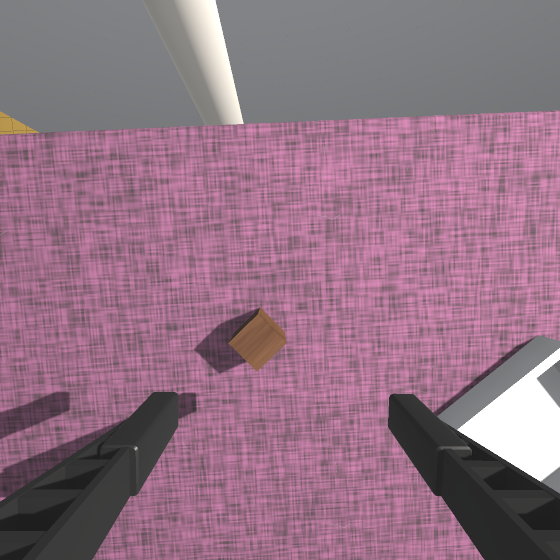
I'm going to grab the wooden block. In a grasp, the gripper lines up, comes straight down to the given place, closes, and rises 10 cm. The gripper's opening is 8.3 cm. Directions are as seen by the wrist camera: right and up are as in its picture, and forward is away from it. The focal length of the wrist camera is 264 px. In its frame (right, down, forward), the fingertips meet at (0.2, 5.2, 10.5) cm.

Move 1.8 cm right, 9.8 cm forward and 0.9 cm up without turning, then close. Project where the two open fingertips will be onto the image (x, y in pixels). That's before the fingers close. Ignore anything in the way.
(251, 335) and (359, 336)

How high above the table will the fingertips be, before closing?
1.0 cm

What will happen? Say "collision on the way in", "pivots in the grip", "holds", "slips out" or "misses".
collision on the way in

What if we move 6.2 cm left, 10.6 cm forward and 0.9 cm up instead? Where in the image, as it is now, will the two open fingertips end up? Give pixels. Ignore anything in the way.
(151, 333) and (255, 334)

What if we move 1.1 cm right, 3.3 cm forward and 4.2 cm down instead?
(223, 458) and (382, 459)

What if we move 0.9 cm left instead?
(155, 409) and (364, 411)

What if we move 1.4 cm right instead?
(213, 409) and (421, 411)
